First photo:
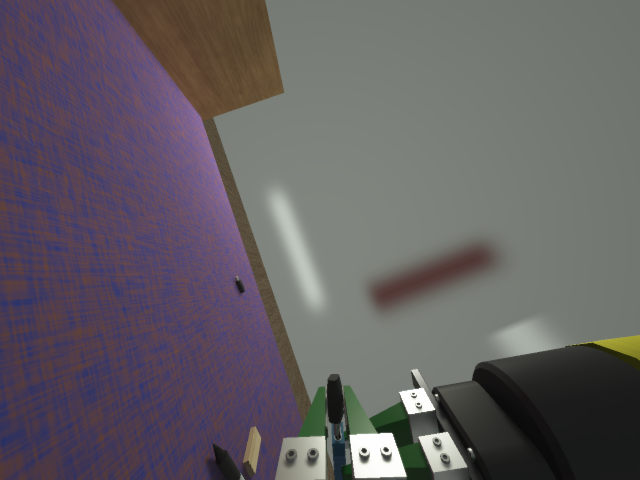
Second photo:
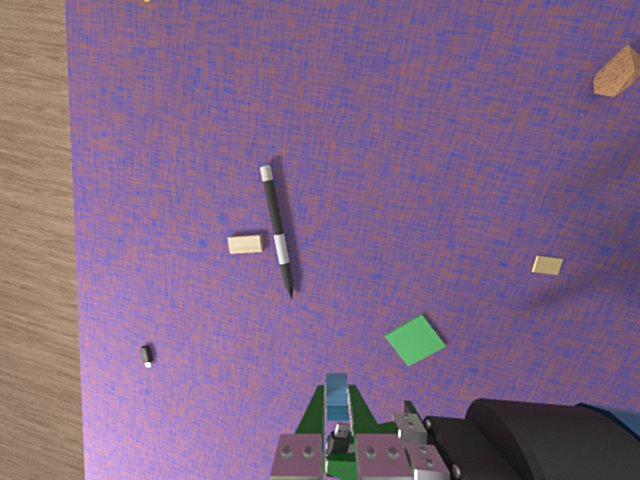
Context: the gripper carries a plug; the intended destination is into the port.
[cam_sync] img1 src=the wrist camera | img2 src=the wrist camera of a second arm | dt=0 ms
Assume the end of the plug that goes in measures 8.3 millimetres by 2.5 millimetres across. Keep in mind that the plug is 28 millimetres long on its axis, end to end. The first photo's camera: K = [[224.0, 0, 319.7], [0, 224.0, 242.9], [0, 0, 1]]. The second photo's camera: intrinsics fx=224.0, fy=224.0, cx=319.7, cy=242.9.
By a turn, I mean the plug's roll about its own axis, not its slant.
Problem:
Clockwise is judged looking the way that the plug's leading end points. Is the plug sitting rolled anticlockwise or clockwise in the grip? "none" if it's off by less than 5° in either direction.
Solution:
Clockwise

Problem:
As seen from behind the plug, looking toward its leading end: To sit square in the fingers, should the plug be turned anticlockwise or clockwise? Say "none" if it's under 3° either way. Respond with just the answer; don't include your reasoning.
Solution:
Anticlockwise

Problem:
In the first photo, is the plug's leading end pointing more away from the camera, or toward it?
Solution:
Away

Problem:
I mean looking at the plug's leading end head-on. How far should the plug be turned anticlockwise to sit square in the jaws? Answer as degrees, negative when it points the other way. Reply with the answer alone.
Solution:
-15

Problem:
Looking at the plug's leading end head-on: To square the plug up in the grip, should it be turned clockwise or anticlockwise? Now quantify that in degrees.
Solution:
15° clockwise
